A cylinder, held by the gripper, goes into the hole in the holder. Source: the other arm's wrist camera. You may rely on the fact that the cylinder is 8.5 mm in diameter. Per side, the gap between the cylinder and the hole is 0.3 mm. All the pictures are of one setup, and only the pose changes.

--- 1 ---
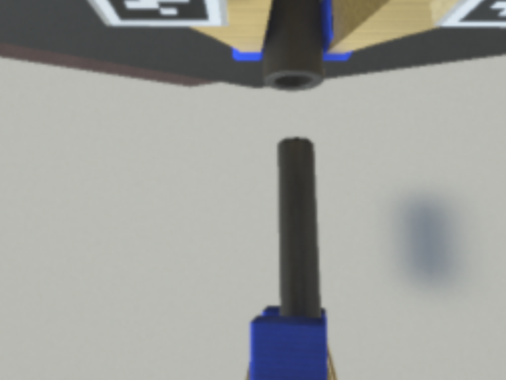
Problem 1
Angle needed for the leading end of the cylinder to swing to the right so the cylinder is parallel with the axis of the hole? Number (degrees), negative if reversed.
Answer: 0

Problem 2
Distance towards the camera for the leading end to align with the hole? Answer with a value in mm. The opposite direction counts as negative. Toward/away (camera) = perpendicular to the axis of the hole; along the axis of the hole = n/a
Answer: 0.0

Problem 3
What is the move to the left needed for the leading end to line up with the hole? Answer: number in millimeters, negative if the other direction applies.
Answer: 0.0
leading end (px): [295, 140]
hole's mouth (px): [293, 82]
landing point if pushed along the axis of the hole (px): [293, 82]
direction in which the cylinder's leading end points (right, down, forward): [0.02, -0.95, 0.33]

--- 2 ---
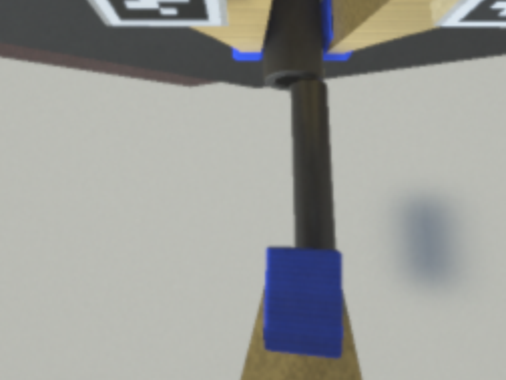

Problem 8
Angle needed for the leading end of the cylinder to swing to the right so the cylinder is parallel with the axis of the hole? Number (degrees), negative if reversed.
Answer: 0

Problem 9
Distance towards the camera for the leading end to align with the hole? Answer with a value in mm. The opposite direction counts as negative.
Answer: -3.8

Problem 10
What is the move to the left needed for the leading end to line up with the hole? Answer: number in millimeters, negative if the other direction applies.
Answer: 3.5
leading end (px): [308, 82]
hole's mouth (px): [293, 82]
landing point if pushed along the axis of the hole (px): [308, 76]
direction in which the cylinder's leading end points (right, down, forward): [0.02, -0.95, 0.33]

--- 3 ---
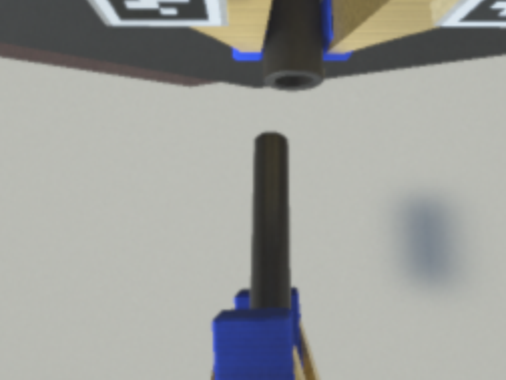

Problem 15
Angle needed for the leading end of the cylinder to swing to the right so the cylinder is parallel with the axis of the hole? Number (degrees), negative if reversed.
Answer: -1

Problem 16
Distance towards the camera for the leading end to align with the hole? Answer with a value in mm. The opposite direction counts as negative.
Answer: 5.9

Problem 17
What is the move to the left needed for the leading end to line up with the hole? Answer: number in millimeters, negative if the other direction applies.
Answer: -5.8
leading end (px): [271, 136]
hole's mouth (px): [293, 82]
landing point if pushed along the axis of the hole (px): [270, 90]
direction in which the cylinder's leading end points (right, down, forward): [0.04, -0.87, 0.50]

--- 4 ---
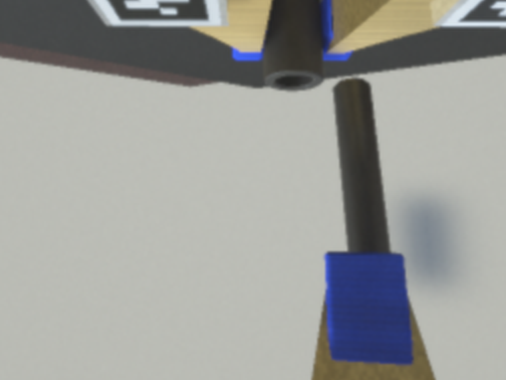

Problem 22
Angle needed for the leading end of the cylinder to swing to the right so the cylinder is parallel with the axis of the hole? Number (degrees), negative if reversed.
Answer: 2

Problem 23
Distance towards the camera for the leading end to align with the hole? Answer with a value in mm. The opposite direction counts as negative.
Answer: -3.3

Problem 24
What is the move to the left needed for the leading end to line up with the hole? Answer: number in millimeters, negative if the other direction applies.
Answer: 13.2
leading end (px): [351, 82]
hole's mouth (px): [293, 82]
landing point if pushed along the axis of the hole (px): [350, 74]
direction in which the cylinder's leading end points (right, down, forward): [-0.01, -0.94, 0.34]

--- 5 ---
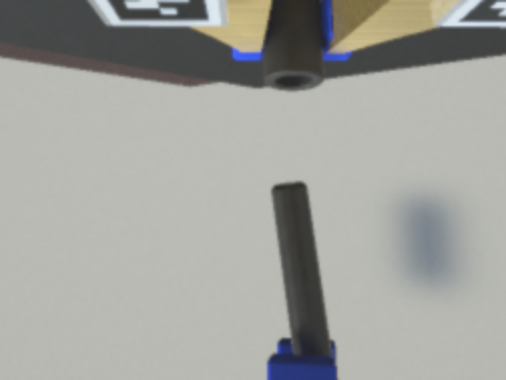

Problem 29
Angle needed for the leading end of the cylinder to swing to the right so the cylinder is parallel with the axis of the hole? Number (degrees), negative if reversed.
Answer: 7

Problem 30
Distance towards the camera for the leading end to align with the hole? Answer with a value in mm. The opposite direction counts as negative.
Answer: 3.2

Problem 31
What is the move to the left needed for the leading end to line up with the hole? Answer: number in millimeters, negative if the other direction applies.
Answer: -1.9
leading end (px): [288, 183]
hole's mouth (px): [293, 82]
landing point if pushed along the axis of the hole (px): [286, 86]
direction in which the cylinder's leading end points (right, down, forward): [-0.13, -0.98, 0.16]

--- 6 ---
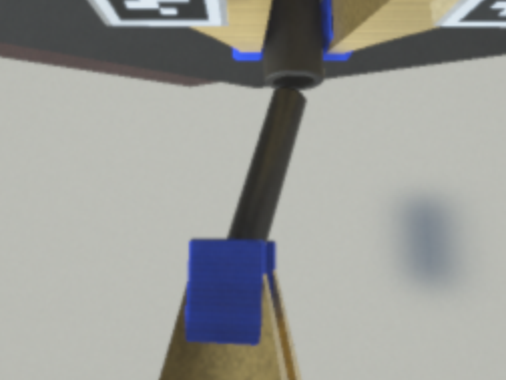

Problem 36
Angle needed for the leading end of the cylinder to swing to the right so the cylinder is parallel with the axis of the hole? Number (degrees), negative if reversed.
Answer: -16

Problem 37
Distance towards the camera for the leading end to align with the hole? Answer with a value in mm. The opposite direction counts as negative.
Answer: 1.6

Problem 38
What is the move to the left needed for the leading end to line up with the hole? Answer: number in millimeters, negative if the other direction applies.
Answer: -0.8
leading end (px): [290, 93]
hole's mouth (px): [293, 82]
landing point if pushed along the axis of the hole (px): [290, 84]
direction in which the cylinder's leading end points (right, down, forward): [0.31, -0.86, 0.40]
